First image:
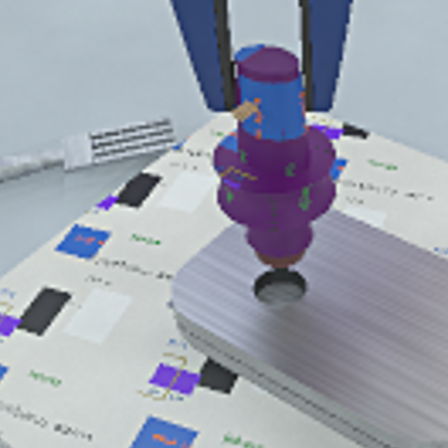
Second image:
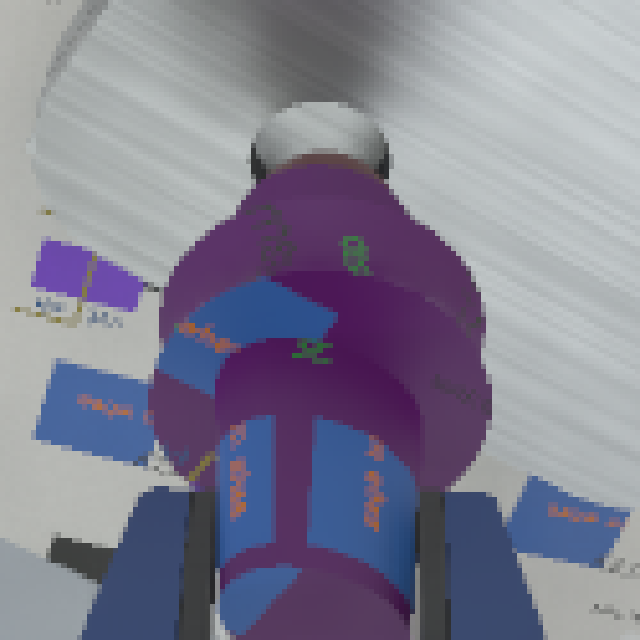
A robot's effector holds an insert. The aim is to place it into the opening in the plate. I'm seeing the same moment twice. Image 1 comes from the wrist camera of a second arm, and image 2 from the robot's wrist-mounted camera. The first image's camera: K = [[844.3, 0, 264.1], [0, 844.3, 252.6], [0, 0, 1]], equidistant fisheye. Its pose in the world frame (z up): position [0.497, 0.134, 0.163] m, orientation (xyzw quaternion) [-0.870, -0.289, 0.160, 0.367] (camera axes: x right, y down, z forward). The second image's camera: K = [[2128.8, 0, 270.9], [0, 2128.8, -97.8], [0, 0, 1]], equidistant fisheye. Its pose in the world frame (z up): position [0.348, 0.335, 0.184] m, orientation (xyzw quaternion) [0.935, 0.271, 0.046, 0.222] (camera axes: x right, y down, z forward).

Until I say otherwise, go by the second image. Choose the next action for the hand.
Move the insert 2.0 mm away from the camera. Then guide it straight in.
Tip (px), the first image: [280, 251]
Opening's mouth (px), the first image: [280, 286]
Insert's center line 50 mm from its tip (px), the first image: [267, 66]
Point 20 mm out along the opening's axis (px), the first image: [275, 224]
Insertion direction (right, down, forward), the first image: [0.07, 0.73, 0.68]
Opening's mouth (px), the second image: [320, 161]
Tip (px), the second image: [324, 204]
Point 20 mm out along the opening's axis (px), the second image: [316, 291]
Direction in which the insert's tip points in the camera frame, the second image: [0.03, -0.44, 0.90]
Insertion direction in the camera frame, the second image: [0.03, -0.44, 0.90]
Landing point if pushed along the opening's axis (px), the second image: [325, 144]
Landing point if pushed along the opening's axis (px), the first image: [282, 281]
